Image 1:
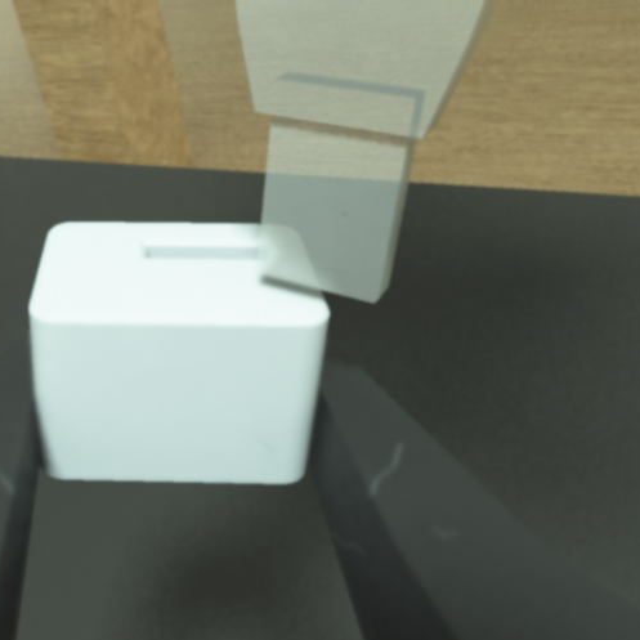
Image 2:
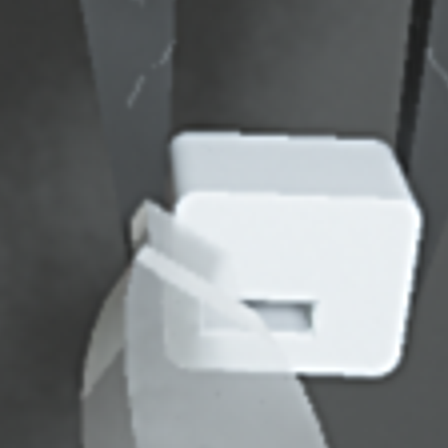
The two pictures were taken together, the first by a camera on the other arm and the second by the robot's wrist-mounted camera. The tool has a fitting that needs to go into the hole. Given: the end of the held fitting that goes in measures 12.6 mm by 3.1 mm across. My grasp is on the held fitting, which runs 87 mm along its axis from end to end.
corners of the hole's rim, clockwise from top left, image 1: [146, 240], [265, 242], [269, 258], [146, 256]
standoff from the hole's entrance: 2 mm
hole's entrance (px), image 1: [206, 249]
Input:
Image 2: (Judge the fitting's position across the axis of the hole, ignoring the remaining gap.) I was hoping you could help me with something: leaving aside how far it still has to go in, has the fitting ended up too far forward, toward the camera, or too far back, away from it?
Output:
forward
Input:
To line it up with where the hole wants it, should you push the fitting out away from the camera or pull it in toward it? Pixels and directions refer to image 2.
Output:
Push out
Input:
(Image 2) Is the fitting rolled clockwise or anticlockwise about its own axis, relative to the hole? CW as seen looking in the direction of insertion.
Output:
clockwise
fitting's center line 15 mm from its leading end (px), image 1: [341, 135]
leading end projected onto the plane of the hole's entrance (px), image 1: [318, 298]
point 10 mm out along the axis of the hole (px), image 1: [211, 164]
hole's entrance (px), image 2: [258, 318]
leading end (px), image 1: [320, 282]
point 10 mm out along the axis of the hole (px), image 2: [266, 354]
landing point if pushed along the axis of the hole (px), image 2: [180, 229]
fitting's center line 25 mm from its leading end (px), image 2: [194, 327]
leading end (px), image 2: [181, 235]
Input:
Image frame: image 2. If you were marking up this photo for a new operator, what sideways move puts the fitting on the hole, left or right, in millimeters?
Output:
Right, 8 mm
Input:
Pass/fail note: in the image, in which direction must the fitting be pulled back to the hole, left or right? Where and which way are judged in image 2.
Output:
Right
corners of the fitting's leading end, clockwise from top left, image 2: [147, 200], [228, 250], [214, 269], [133, 220]
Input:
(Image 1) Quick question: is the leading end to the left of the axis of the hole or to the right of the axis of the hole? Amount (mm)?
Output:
right, 12 mm
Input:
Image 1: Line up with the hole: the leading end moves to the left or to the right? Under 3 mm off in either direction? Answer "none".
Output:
left
